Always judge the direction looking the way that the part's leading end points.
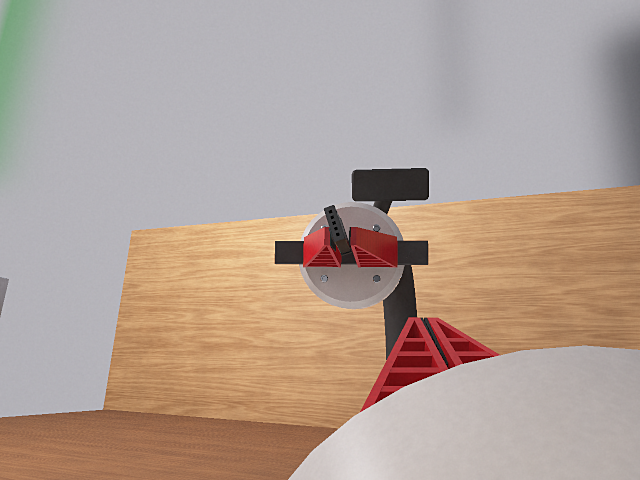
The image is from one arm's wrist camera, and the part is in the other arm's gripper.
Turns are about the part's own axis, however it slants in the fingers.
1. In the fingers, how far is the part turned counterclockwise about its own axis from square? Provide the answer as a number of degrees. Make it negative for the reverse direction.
-19
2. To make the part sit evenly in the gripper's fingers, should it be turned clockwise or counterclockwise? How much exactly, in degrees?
Counterclockwise, 19°
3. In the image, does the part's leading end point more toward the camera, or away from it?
Toward
